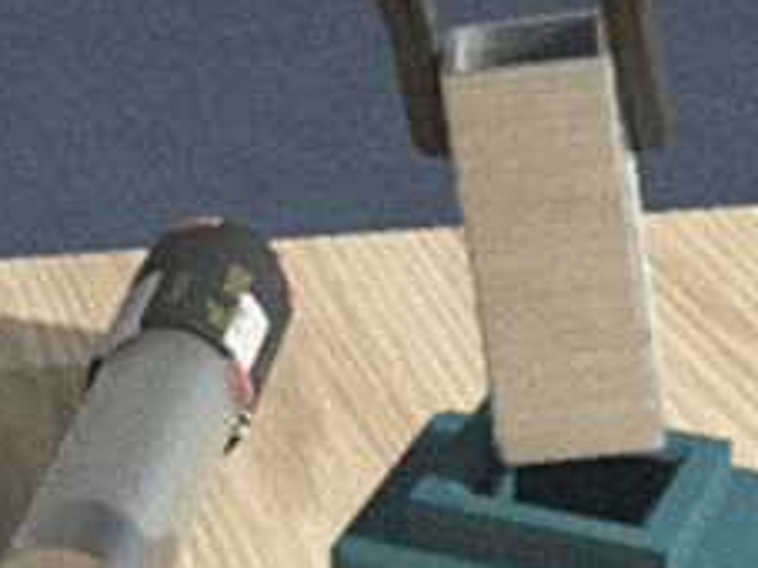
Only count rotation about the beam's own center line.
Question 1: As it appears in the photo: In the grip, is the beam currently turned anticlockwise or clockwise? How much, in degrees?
Anticlockwise, 15 degrees
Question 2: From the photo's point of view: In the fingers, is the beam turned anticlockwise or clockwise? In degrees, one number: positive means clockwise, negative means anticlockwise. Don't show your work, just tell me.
-15
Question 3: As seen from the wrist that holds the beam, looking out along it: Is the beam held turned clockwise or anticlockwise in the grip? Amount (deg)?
Anticlockwise, 15 degrees
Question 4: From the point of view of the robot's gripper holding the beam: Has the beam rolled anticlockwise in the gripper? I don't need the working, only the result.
Yes
